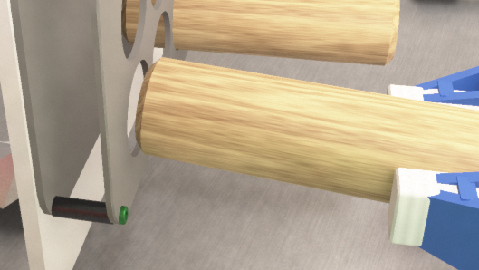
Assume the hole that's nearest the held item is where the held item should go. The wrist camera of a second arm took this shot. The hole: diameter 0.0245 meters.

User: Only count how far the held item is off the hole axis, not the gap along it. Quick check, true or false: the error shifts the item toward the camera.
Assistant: True
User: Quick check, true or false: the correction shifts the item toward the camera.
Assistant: False
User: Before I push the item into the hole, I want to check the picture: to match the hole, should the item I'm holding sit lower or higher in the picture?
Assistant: lower
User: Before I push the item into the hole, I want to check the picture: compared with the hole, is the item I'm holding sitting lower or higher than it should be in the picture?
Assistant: higher
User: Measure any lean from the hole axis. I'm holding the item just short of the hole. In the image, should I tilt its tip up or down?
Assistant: Down
